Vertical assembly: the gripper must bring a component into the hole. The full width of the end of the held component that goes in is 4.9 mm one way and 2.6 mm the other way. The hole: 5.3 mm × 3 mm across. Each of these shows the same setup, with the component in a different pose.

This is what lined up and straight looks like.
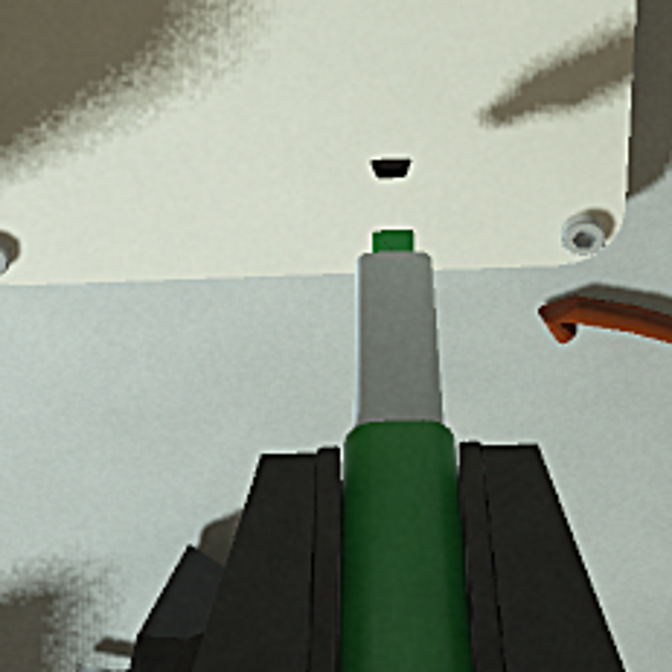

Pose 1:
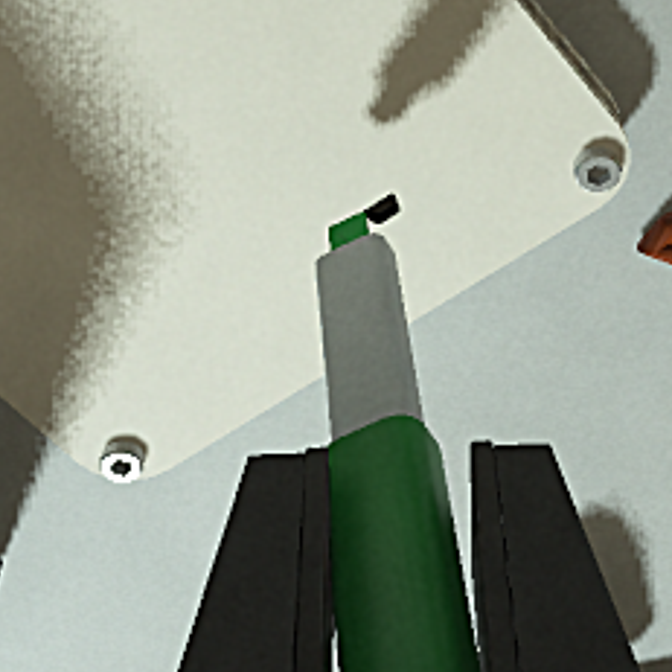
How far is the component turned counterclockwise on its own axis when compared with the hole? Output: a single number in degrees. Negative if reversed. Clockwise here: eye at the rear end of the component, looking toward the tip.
-10.9
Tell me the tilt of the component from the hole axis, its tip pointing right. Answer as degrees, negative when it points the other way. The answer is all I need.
-5.8
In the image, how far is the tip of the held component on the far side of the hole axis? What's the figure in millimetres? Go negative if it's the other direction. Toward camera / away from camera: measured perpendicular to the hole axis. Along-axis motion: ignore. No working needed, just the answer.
-4.9
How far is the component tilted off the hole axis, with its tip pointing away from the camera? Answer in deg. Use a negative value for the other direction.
-3.6

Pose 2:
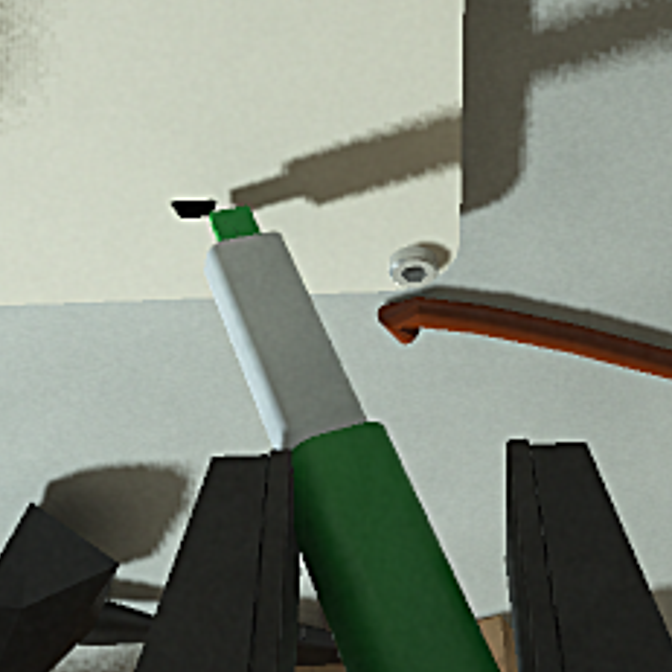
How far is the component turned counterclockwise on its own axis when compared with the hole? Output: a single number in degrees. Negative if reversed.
-14.4
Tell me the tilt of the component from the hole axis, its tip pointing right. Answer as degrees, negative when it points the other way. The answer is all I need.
-22.1
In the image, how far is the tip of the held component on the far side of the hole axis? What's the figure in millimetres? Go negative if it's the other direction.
-0.9
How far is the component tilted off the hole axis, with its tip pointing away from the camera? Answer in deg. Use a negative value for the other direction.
4.5

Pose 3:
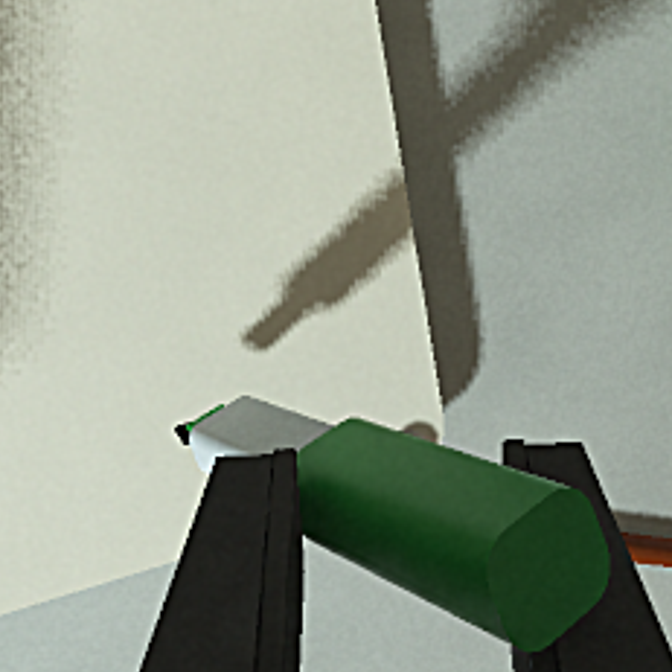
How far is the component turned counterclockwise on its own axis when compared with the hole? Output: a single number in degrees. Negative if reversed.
6.4
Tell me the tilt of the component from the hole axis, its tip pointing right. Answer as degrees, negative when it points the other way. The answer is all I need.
-20.6
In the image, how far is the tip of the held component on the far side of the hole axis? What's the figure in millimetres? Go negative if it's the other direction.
-5.3
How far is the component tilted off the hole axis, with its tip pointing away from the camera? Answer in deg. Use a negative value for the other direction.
18.4

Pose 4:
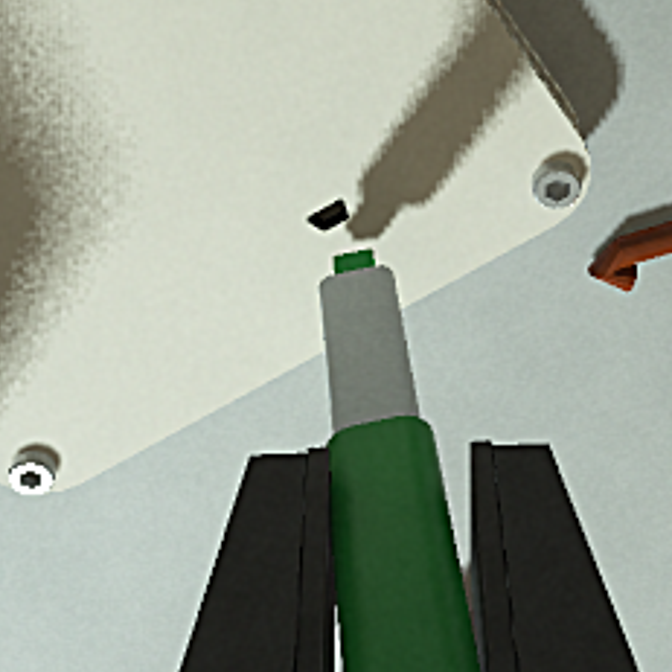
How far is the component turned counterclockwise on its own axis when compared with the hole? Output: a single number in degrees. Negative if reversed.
-23.9
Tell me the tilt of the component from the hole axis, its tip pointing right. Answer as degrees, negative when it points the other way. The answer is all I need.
-3.9
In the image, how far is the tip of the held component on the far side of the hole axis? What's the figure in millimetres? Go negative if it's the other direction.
4.6
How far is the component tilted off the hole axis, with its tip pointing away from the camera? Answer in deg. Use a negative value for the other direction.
3.6

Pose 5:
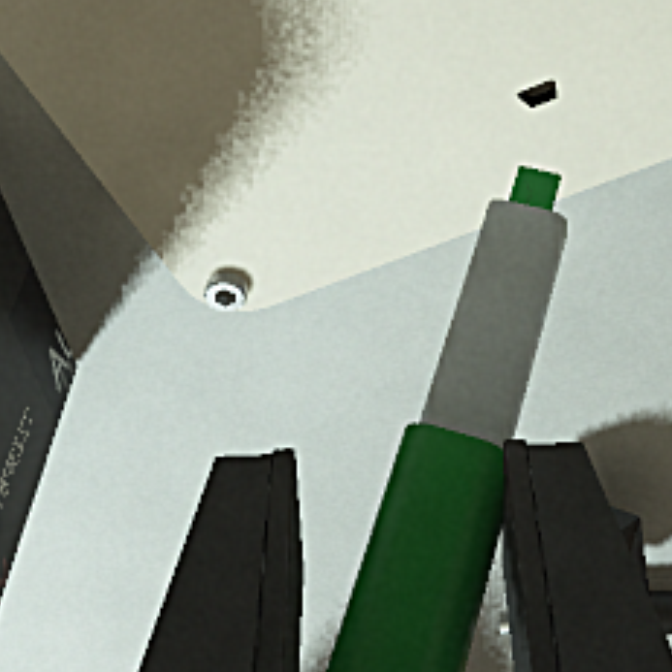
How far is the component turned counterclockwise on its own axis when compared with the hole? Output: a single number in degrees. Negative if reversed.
-25.3
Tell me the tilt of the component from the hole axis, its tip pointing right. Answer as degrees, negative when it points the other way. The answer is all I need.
17.8
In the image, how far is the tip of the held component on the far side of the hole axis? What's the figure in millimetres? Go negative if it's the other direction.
-3.2
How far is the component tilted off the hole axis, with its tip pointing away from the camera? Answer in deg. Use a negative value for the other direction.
-15.0

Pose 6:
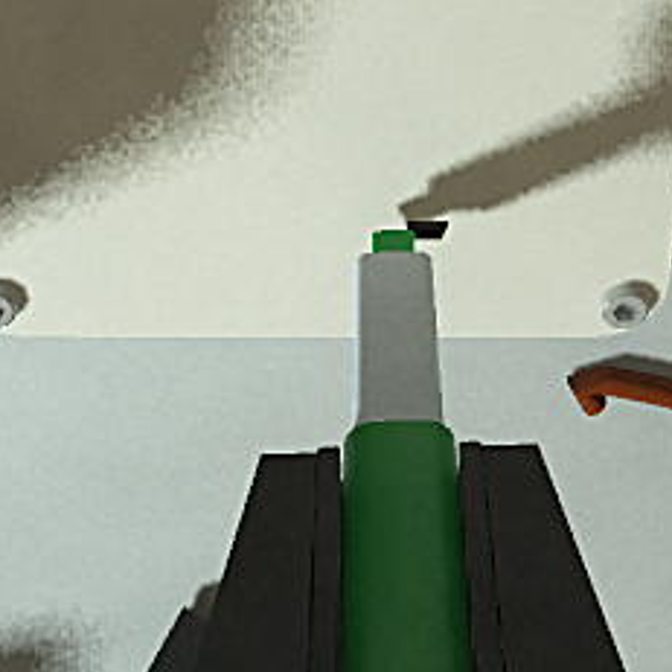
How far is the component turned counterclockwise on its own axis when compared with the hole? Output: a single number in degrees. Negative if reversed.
2.8
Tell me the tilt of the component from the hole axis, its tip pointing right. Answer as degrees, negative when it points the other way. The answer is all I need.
0.0
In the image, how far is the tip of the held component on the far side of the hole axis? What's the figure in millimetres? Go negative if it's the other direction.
-1.4
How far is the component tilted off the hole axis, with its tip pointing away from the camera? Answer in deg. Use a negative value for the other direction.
0.0

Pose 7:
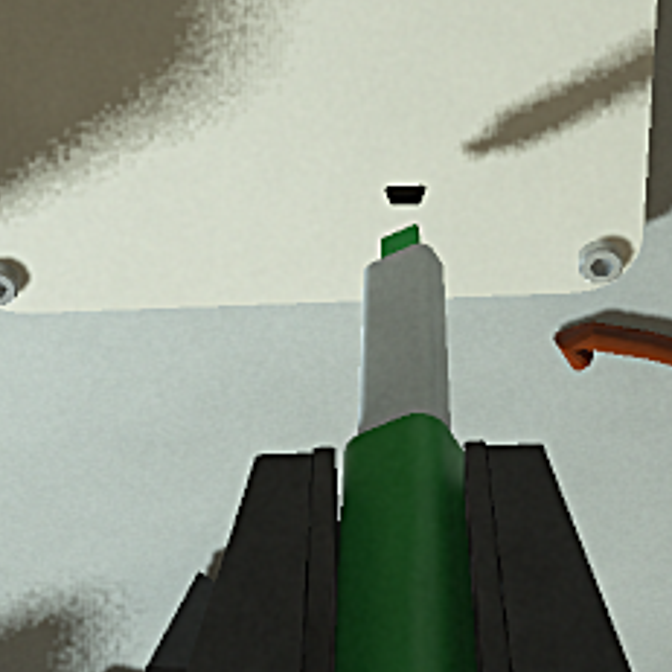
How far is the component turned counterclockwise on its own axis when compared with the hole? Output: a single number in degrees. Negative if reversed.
27.1
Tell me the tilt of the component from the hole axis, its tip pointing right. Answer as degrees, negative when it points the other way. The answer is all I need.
1.4
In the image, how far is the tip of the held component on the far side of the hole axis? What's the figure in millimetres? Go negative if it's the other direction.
-1.6
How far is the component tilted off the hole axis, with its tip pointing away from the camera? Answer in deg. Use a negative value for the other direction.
0.0
